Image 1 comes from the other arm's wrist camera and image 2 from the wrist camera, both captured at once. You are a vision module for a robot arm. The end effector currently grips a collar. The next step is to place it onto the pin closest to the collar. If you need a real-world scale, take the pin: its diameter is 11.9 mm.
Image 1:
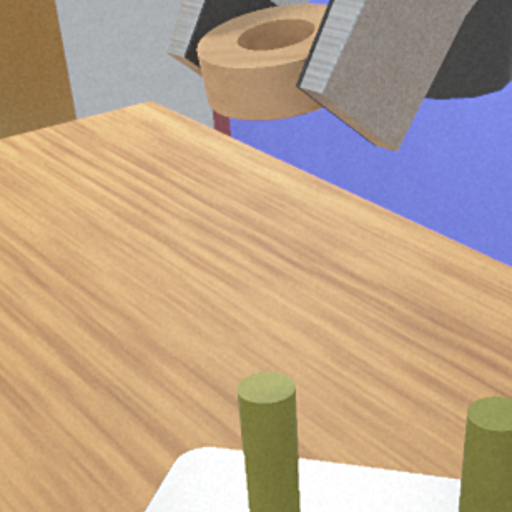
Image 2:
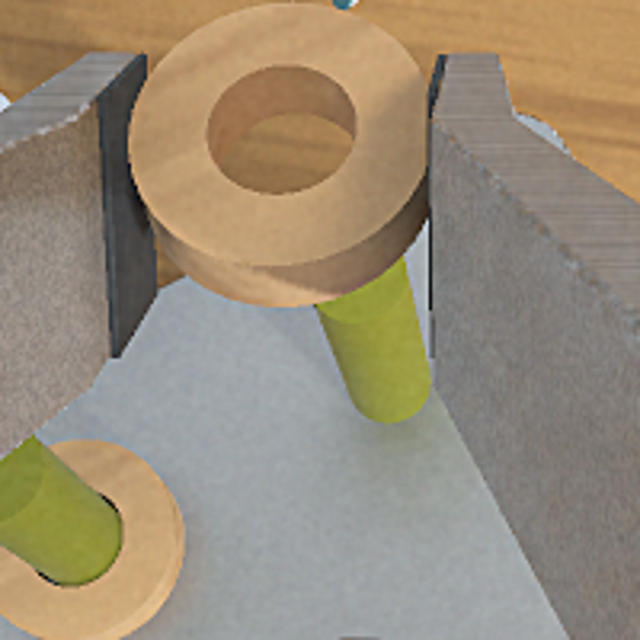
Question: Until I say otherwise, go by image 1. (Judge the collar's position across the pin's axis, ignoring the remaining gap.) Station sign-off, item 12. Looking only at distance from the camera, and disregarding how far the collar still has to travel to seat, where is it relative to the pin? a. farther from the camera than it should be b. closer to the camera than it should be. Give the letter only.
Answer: a
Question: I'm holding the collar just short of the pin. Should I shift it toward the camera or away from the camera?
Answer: I should shift it toward the camera.
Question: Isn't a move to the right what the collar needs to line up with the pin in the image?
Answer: No
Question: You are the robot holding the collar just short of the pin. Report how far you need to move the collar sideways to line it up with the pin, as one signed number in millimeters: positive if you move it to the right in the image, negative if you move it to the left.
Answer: -6.4 mm
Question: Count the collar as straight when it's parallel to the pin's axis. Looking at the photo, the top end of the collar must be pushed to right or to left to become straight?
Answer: right
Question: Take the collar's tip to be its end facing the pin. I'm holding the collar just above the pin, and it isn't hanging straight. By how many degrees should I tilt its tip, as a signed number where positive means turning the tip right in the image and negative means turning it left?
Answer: -6.3°
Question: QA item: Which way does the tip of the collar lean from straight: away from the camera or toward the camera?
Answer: The tip leans 5.0° away from the camera.
